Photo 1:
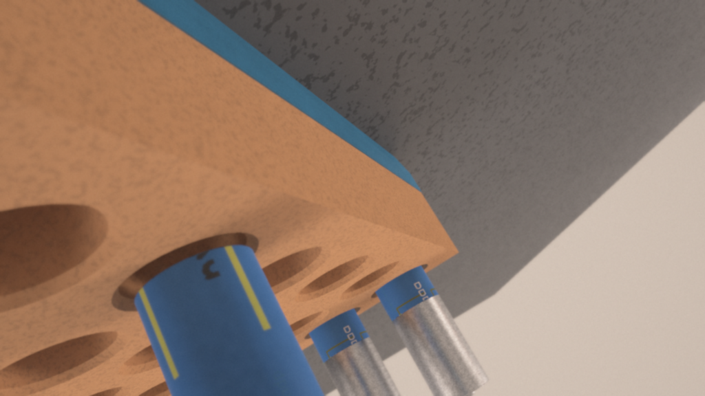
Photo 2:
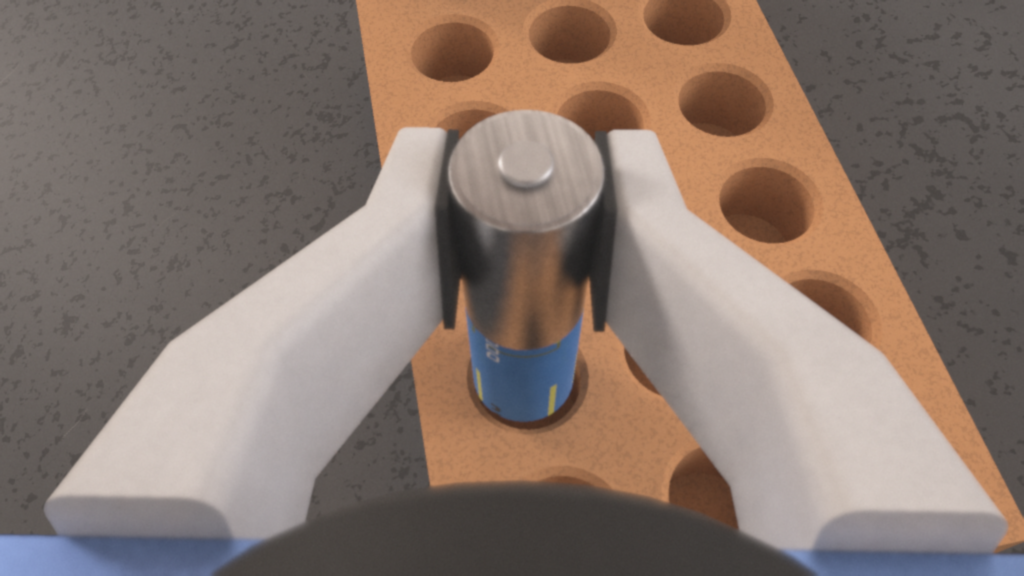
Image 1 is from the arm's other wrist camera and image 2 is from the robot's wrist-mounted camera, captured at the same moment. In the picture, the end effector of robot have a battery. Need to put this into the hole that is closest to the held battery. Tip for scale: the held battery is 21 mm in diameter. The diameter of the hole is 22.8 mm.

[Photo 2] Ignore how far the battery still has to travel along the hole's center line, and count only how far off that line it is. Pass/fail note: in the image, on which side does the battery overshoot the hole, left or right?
Left
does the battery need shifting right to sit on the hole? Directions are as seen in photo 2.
yes
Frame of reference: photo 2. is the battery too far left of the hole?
yes
